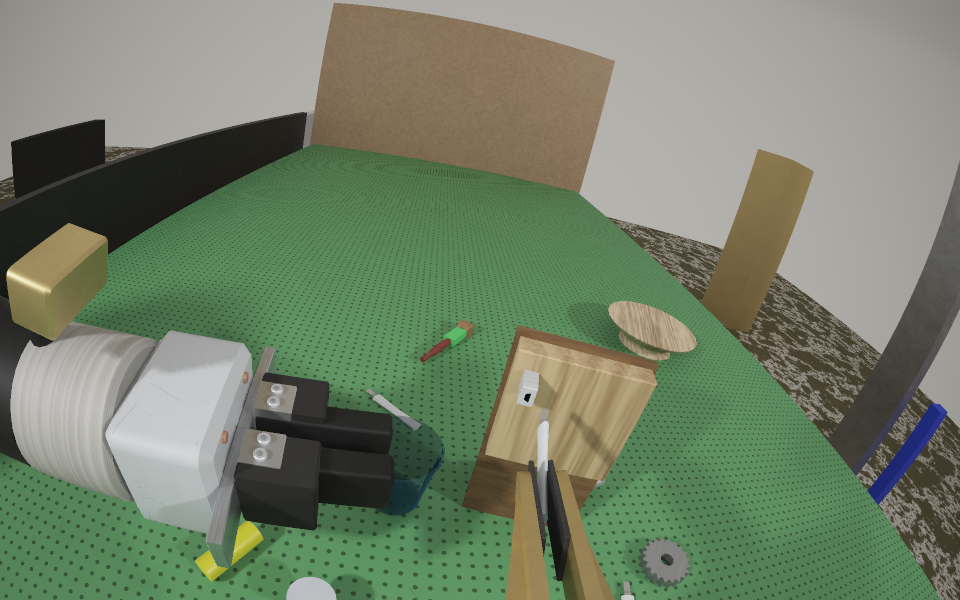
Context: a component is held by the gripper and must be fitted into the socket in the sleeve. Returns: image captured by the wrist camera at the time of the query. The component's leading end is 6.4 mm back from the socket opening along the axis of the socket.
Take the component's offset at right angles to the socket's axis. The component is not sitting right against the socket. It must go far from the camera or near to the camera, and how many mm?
Near to the camera, by 1.5 mm.
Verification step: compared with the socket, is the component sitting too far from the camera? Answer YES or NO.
YES
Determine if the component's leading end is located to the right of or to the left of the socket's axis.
right
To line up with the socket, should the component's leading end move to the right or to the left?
left
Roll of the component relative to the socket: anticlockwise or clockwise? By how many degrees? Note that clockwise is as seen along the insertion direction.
Unclear from this view: probably between 9° clockwise and 20° anticlockwise. I'd look again from closer, or from another side.
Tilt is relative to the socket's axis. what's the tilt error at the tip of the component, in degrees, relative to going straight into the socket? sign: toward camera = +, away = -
+4°
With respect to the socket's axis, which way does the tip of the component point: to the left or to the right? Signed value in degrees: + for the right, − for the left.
-2
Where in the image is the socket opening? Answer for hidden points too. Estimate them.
(527, 397)
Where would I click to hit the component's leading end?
(543, 410)
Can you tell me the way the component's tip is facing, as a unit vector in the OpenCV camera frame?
[0.12, -0.48, 0.87]
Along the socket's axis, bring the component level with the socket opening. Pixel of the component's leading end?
(543, 401)
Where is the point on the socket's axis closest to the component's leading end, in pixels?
(526, 406)
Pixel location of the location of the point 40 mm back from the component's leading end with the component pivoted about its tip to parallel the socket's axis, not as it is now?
(538, 481)
